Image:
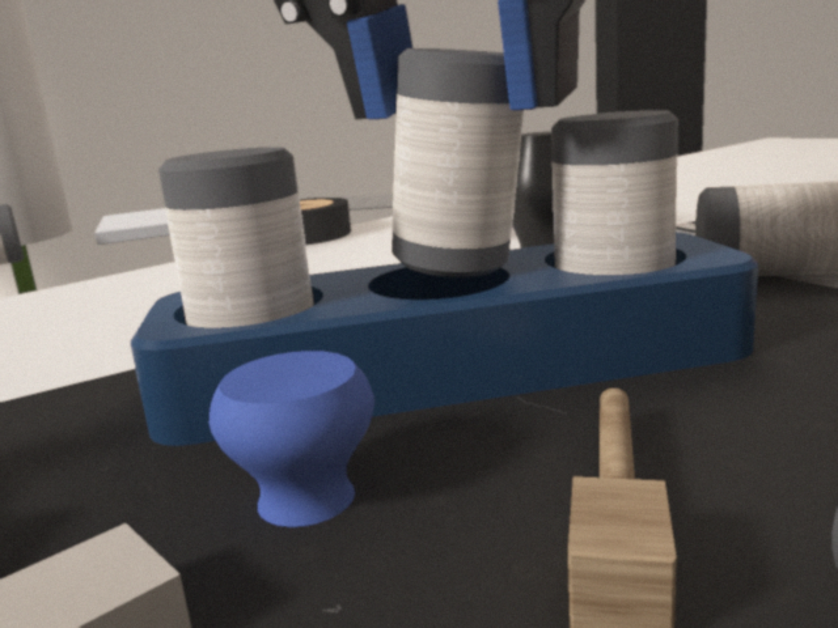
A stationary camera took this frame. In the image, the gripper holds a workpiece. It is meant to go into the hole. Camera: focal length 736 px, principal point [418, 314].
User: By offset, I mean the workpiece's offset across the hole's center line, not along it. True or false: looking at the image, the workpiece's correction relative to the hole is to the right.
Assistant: False
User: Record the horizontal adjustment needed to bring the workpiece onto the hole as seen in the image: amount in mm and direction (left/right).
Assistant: 4 mm left
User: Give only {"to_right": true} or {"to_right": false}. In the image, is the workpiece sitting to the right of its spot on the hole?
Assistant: {"to_right": true}
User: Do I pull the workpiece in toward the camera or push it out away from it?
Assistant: Pull it in toward the camera, 7 mm.
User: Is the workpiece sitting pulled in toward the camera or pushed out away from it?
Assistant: Pushed out away from the camera, 7 mm.
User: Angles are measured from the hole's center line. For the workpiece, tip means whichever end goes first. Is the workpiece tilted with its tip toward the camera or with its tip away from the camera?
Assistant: It's tilted 4° with its tip away from the camera.
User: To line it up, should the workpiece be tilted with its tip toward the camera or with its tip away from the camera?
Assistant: Tilt it 4° with its tip toward the camera.
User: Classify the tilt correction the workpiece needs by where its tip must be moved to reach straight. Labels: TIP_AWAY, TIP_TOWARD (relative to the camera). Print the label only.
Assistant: TIP_TOWARD
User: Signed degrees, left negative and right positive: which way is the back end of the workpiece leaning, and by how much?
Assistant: +8°
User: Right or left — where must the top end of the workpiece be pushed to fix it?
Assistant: It must be pushed to the left.
